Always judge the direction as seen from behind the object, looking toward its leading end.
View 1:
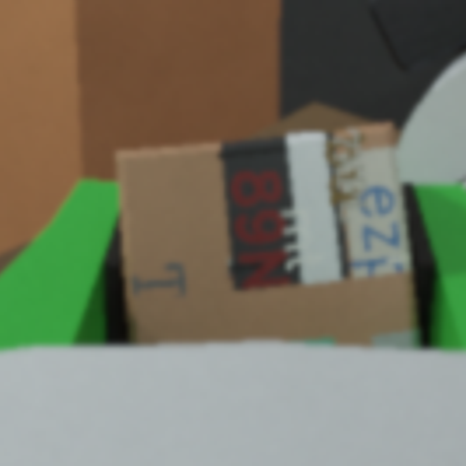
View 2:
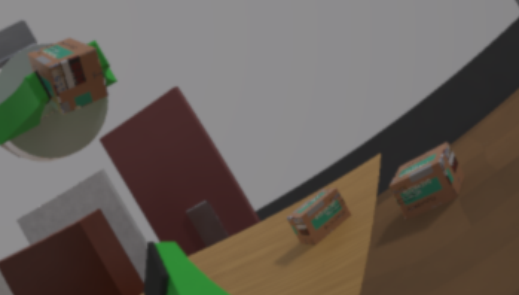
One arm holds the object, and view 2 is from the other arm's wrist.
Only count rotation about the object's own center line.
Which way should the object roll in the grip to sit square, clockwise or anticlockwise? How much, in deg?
7° clockwise
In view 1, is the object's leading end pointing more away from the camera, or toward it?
Away
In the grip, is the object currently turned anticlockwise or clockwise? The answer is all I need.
Anticlockwise
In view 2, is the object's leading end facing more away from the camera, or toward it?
Toward
